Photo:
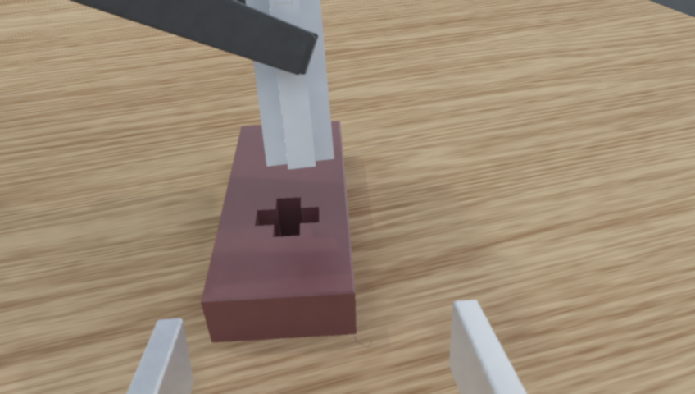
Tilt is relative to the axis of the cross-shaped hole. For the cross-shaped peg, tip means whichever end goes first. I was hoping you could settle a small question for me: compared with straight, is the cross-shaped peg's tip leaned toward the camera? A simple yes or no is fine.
Yes

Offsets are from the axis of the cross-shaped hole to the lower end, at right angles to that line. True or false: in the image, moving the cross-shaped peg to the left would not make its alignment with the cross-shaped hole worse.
True

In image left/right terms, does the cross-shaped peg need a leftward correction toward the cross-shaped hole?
Yes
